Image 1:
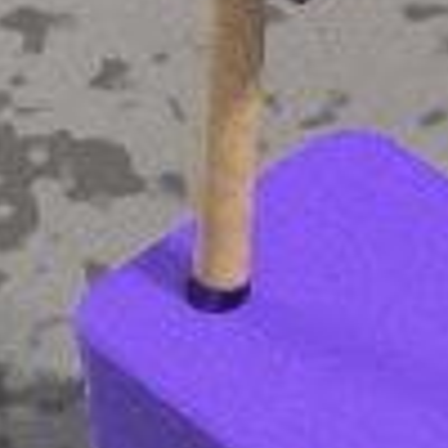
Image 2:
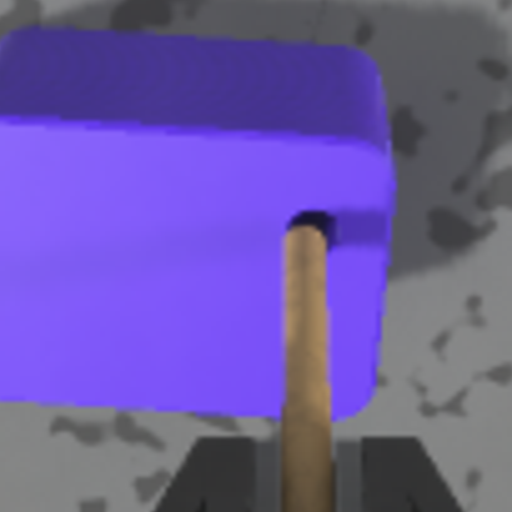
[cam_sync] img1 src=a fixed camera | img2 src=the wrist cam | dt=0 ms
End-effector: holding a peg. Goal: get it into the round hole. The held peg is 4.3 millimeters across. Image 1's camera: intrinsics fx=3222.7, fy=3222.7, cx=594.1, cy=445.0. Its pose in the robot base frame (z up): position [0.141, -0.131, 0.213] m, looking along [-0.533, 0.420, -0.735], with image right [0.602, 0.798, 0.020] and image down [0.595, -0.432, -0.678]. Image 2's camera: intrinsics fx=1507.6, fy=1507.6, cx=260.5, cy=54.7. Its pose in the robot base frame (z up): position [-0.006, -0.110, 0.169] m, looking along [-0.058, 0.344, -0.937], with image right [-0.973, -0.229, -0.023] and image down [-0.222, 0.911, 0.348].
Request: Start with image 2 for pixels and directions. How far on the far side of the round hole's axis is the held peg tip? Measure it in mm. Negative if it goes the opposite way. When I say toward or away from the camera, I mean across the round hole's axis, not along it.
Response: -0.2
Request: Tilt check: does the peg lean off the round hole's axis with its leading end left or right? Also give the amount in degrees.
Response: 0 degrees
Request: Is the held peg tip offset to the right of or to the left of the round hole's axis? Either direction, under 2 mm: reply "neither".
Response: neither
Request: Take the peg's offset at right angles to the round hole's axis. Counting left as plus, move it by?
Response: -0.9 mm
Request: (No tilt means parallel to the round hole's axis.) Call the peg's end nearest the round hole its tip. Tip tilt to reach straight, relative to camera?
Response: 10° away from the camera.
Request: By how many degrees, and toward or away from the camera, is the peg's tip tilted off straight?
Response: 10 degrees, toward the camera.
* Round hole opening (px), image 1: [217, 288]
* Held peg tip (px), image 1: [221, 276]
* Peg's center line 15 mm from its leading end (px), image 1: [231, 122]
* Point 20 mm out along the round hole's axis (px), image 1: [199, 103]
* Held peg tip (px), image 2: [304, 241]
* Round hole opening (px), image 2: [312, 233]
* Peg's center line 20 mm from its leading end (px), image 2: [306, 374]
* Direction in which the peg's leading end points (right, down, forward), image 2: [0.02, -0.50, 0.86]
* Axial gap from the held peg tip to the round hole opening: 2.2 mm
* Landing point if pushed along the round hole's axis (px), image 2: [304, 231]
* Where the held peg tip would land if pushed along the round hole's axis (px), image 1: [223, 295]
